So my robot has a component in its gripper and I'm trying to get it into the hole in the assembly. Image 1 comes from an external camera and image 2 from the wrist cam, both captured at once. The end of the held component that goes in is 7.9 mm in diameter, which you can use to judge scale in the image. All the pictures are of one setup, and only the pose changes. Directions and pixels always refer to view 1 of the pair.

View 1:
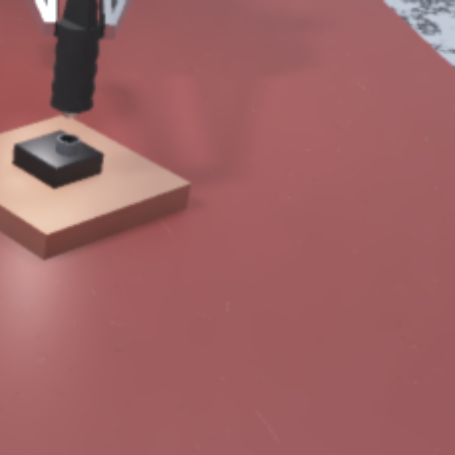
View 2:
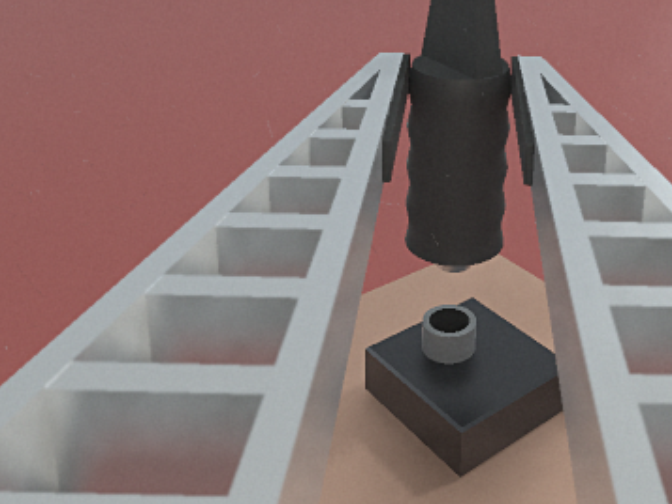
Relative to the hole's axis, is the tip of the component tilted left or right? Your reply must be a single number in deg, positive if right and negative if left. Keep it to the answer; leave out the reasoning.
0
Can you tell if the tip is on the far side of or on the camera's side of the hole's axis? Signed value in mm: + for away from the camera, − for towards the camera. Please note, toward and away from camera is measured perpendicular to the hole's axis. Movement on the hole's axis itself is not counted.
-2

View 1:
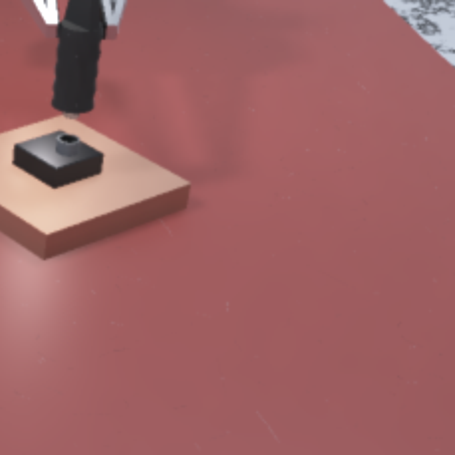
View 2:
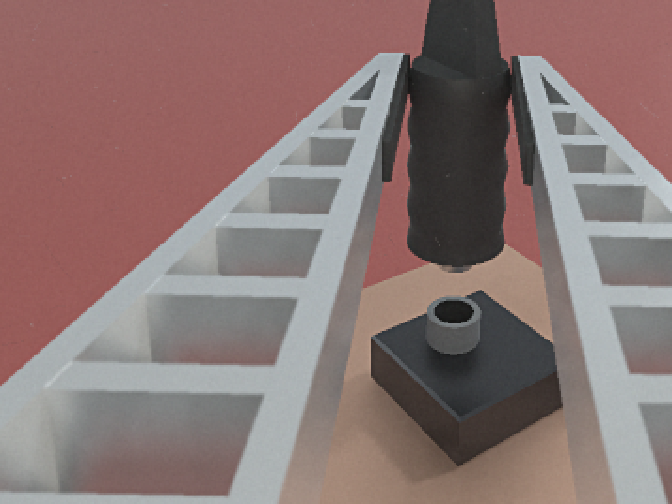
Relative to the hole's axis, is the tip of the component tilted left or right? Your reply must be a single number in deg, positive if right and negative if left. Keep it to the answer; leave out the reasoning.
0
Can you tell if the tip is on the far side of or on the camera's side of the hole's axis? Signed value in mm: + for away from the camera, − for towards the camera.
0
